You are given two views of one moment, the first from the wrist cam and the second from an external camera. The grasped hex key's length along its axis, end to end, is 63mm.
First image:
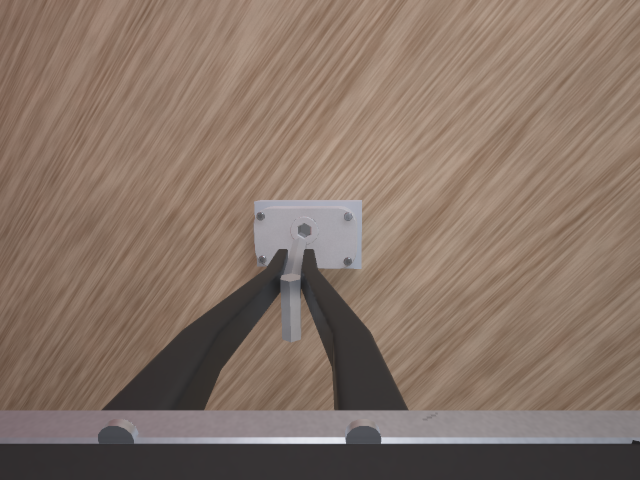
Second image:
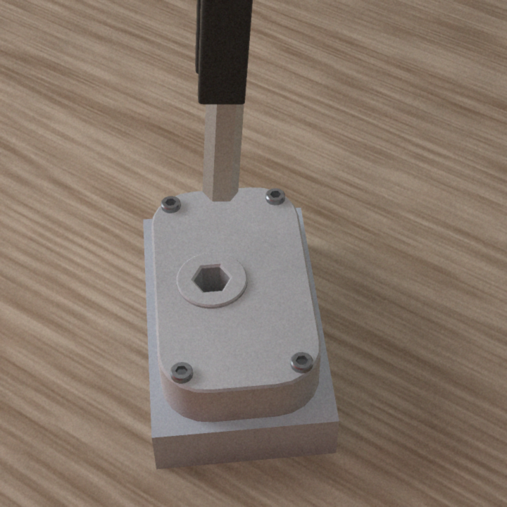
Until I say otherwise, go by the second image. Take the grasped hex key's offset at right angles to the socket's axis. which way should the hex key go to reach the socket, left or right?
left
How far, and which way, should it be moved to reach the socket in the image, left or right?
3.0 mm left
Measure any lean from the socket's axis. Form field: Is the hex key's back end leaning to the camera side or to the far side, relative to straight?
The back end leans 7.4° to the far side.
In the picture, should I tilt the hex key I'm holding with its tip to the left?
No
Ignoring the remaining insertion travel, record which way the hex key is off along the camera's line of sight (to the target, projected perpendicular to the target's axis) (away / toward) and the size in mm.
Away, 2.4 mm
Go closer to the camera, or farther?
Closer.
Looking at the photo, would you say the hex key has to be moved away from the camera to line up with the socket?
No
